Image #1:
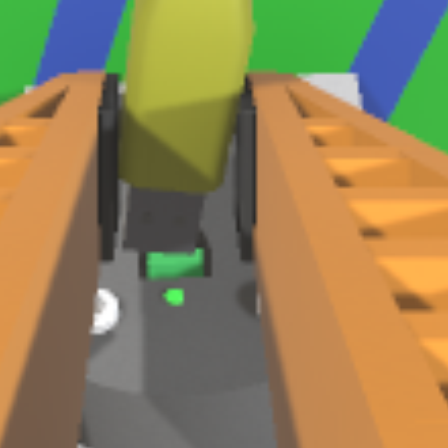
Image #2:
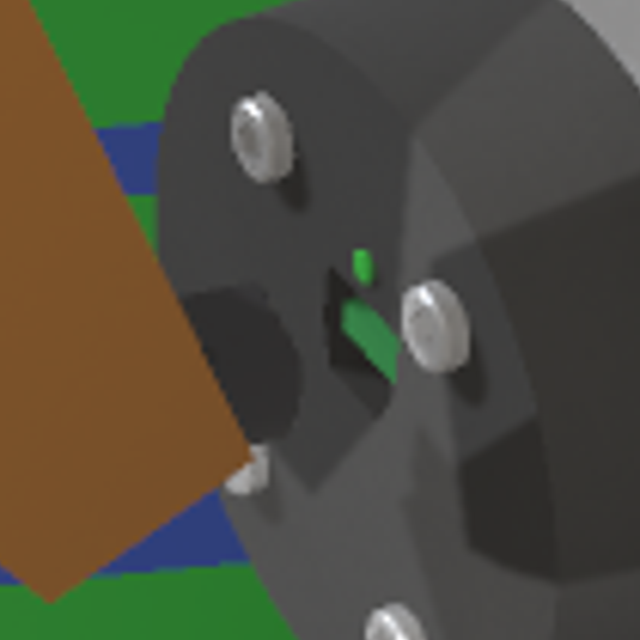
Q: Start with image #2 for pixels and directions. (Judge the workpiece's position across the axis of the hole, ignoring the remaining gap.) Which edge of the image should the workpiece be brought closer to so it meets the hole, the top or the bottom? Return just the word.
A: bottom
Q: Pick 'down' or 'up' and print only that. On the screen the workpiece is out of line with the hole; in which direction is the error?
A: up
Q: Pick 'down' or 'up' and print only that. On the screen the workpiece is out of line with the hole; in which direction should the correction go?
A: down
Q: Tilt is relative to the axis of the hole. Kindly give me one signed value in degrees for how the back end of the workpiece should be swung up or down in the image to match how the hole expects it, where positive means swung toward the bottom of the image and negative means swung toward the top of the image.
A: +7°
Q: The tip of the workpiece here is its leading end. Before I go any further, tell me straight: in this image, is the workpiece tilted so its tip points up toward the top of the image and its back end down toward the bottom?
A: No
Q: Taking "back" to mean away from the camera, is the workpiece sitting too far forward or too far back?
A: too far forward
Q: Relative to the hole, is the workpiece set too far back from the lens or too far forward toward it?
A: Too far forward toward the lens, 2.7 mm.
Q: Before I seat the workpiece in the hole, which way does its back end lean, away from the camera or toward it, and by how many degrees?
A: Away from the camera, by 7 degrees.
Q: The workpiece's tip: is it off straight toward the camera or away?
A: Toward, by 7°.
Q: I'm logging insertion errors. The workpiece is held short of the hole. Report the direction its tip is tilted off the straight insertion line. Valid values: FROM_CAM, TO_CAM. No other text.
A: TO_CAM
